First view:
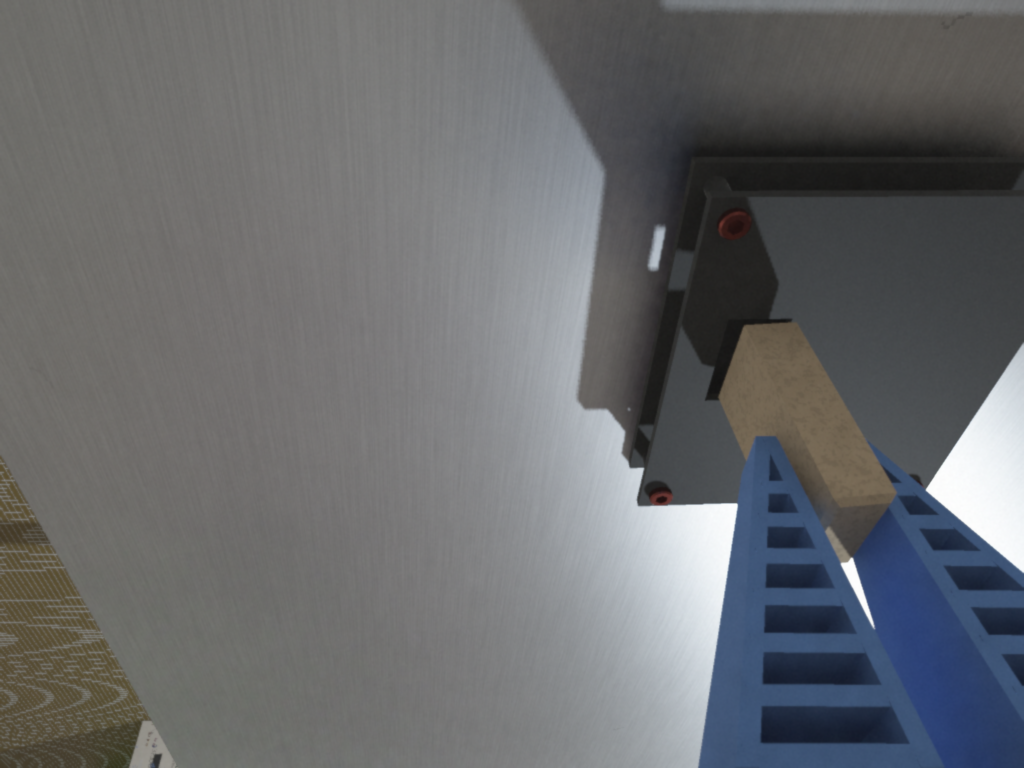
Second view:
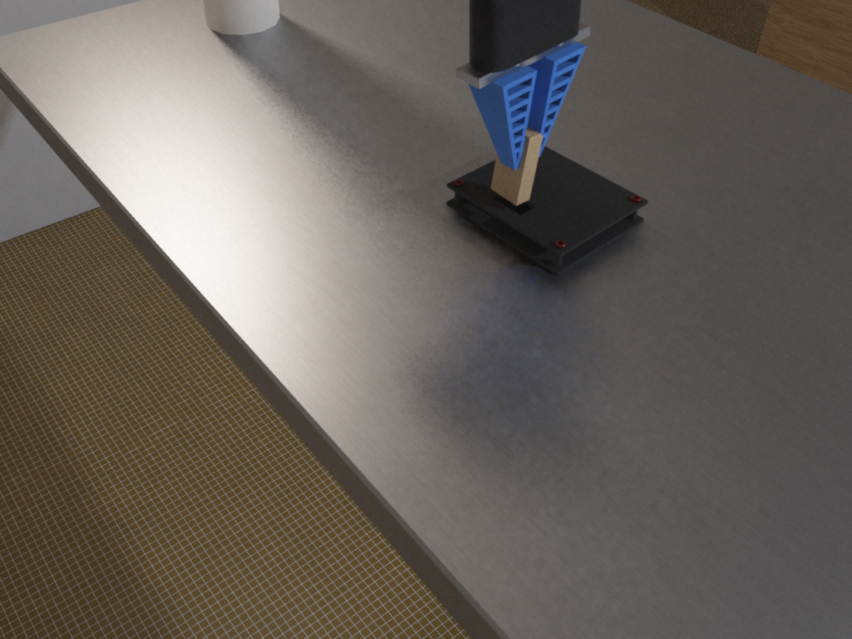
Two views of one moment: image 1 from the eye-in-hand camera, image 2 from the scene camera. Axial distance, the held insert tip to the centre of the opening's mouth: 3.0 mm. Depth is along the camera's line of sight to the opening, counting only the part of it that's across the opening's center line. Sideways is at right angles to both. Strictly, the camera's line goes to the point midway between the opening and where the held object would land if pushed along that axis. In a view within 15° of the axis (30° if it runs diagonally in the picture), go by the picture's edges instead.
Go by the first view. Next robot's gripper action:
Tilt the held insert's tail end 3 deg left and 4 deg toward the camera, pivoting on its tip. Move the held insert 1.8 mm left and 3.4 mm away from the camera. Then guide it straight in.
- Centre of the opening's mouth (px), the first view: (746, 361)
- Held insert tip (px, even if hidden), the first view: (753, 357)
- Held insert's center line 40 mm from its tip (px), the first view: (827, 502)
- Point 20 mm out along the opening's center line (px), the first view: (772, 423)
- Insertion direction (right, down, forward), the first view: [-0.06, -0.69, 0.72]
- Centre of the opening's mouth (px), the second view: (513, 202)
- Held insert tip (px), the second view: (509, 195)
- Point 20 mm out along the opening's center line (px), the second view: (516, 175)
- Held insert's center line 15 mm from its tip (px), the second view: (513, 175)
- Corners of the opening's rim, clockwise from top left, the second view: (491, 197), (507, 189), (536, 206), (520, 215)
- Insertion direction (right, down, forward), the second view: [0.00, 0.74, 0.67]
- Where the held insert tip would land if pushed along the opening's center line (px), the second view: (509, 199)
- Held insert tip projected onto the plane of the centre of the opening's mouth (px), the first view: (750, 349)
